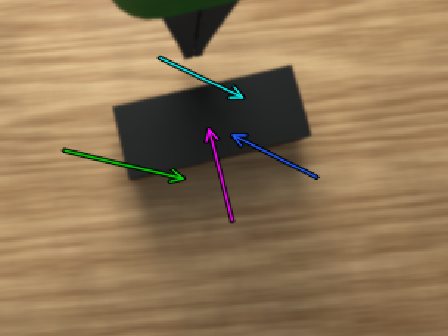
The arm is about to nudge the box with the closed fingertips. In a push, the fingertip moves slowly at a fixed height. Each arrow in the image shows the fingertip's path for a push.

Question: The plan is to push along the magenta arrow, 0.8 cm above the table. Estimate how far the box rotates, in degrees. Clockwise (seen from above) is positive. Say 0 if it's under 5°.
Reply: 0
